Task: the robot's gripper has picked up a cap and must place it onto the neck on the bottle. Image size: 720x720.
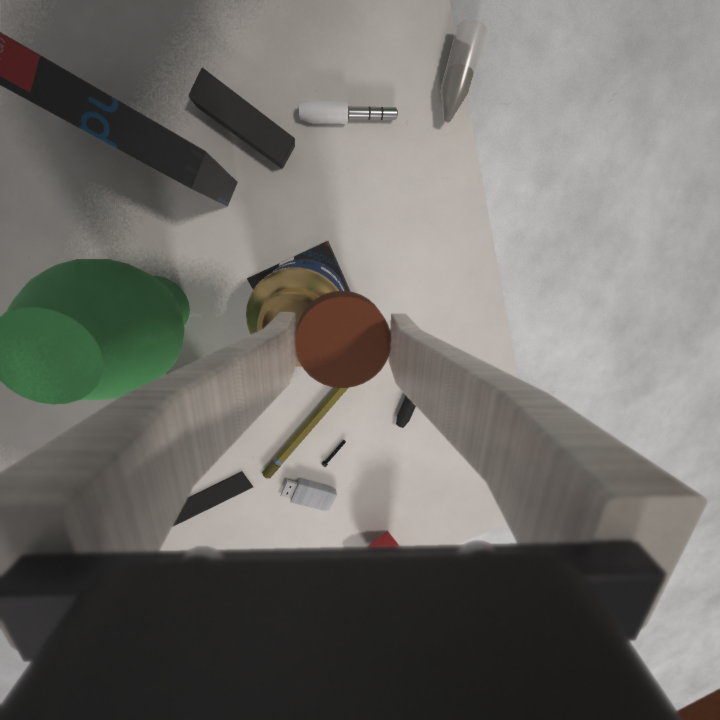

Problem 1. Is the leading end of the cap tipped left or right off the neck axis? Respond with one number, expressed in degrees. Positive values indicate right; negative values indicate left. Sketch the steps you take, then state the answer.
Leading end at [341, 335]
10 mm back along its center line: [343, 341]
If it were straight, that would be at [341, 341]
The difference has a component of 1.5 px right
At about 2.23 px/mm, that's 1.5 / 2.23 = 0.7 mm
Its tail end leans asin(0.7 / 10) = 4° that way, so its leading end points left
So: -4

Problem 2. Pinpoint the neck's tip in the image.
[293, 329]

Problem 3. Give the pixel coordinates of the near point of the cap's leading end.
[353, 292]

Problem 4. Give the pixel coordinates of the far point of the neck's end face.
[286, 361]

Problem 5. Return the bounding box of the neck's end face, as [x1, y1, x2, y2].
[257, 293, 328, 362]

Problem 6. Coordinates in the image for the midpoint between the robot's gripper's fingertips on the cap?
[343, 338]

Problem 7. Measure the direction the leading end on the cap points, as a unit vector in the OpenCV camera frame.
[-0.11, -0.37, 0.92]

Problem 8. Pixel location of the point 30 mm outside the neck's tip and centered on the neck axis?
[283, 349]

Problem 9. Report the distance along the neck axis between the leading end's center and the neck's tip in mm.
10.4 mm

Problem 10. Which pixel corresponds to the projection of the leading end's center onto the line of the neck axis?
[290, 335]

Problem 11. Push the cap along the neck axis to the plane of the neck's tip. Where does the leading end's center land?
[342, 328]
